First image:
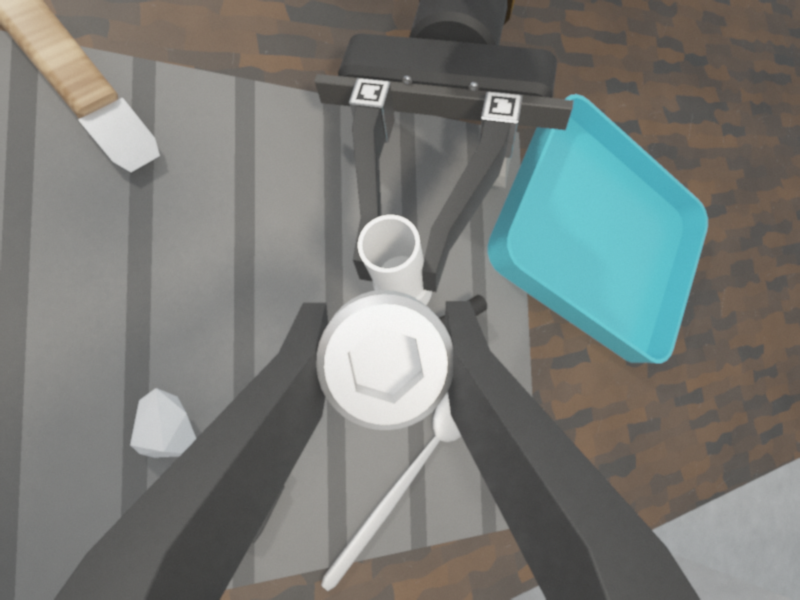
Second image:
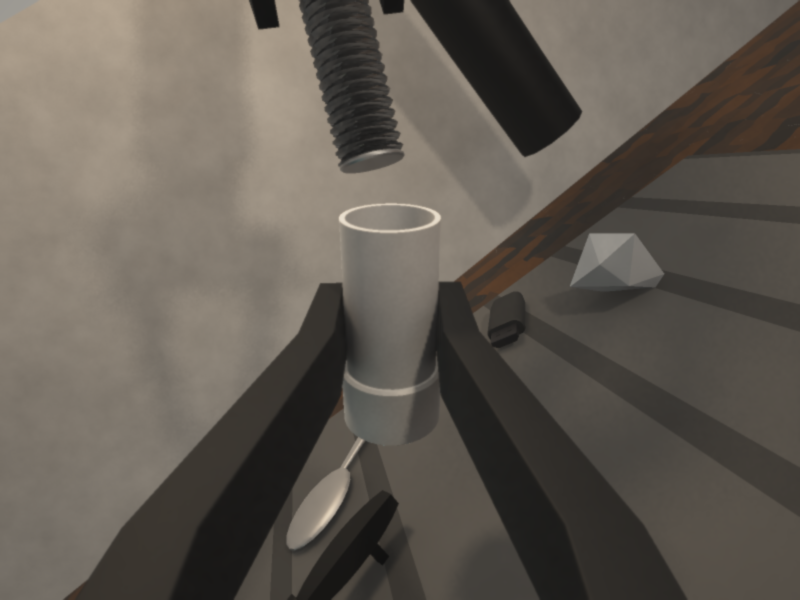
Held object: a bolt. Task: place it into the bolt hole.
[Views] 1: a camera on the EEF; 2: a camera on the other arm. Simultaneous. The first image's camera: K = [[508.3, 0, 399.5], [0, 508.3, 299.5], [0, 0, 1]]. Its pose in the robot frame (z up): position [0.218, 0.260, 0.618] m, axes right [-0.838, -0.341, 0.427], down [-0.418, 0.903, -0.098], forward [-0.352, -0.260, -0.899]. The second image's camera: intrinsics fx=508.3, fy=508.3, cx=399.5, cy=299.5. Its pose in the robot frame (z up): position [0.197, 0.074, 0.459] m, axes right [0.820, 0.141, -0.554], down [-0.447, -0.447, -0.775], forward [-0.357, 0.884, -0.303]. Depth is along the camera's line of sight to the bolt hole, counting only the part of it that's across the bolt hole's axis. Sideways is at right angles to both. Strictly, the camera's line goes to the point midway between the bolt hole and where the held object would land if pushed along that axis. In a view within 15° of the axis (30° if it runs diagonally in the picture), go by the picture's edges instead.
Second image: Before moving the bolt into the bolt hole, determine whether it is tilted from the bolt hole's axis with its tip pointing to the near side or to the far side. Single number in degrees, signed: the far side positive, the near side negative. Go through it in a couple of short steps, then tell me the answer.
If it were straight, the bolt would be seen about 79° from end-on
It's seen about 101° from end-on
Its rear end leans 101 - 79 = 22° to the far side, so its tip points to the near side
Answer: -22

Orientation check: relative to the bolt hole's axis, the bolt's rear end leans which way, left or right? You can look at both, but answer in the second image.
Left

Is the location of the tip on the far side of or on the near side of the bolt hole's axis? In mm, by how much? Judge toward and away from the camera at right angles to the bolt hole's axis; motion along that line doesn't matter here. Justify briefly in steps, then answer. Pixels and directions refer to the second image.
The second image: tip at [372, 164], bolt hole at [389, 216]
The first image: tip at [382, 319], bolt hole at [388, 243]
Let g be the gap along the axis, d the offset away from the second image's camera, and s the offset to the right in the second image
s ≈ -4.2 mm
In the second image it looks 15.0 mm out along the axis: 0.96 g + 0.28 d = 15.0
In the first image it looks -25.2 mm out along the axis: 0.42 g - 0.8 d + 0.42 s = -25.2
Solving: g = 6.1 mm, d = 32.5 mm
Answer: Far side, 32.5 mm
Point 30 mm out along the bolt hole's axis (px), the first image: [376, 207]
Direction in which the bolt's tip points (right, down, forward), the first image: [-0.05, -0.10, 0.99]
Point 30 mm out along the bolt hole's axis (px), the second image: [388, 78]
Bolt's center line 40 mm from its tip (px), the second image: [339, 24]
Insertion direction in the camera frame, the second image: [0.00, 0.90, 0.43]
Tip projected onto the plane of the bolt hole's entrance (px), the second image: [373, 185]
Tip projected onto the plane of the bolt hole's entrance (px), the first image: [384, 324]
